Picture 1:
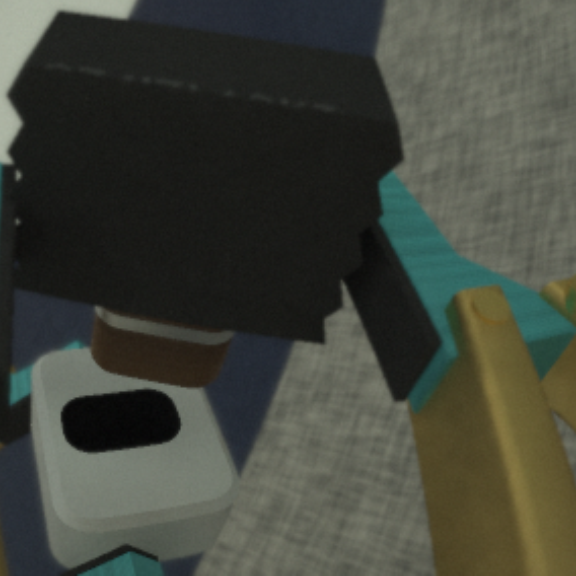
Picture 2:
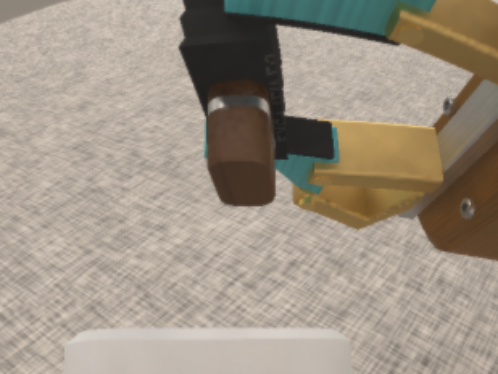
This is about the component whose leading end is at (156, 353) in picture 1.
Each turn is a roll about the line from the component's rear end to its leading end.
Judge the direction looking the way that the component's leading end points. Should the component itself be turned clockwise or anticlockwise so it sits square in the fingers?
anticlockwise

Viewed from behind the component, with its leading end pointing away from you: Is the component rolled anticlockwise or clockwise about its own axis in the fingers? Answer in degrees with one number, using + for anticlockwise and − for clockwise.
-16

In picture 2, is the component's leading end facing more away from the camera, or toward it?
toward

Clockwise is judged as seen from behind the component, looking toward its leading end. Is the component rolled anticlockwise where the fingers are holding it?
no
